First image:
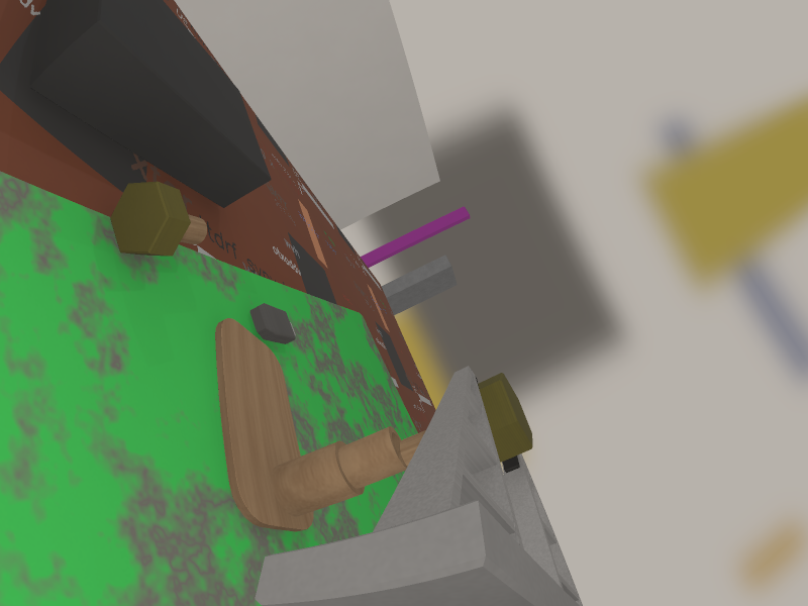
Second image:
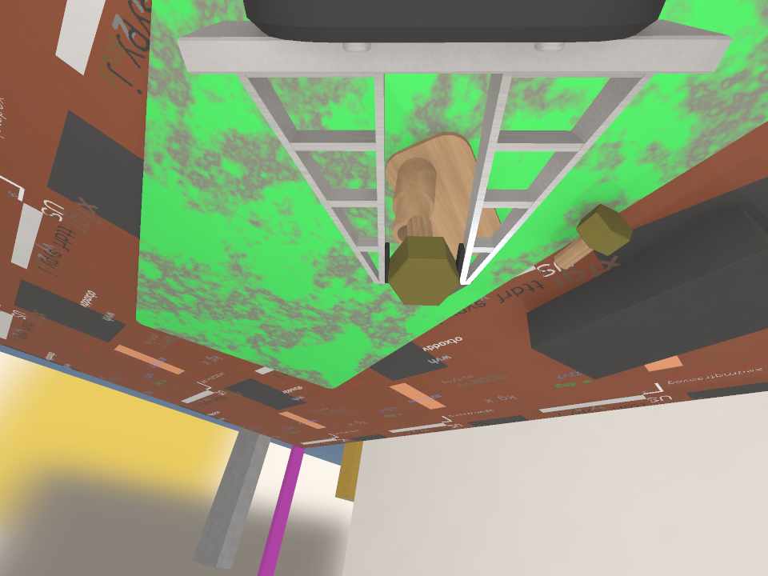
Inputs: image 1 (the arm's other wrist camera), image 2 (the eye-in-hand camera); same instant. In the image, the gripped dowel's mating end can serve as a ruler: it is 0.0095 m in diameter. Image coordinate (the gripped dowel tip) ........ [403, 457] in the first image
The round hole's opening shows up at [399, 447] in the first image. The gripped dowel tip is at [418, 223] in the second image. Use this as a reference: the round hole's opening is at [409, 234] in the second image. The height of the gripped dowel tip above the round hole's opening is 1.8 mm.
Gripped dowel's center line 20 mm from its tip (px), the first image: [467, 431]
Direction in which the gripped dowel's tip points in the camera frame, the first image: [-0.86, 0.46, 0.23]
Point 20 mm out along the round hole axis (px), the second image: [405, 271]
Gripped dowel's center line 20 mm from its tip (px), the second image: [421, 255]
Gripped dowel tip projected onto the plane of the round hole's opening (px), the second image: [419, 220]
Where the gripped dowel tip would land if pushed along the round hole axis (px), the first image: [397, 459]
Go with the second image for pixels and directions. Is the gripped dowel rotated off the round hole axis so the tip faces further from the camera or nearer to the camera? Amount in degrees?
9° further
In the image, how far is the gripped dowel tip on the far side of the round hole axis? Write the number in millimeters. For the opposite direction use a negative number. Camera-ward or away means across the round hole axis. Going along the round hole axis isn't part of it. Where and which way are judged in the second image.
-8.1
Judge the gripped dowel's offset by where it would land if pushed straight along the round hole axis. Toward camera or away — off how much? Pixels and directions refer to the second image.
8.1 mm toward the camera.
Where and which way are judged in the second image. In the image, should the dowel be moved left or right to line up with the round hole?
Left
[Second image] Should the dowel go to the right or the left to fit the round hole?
It should go to the left.
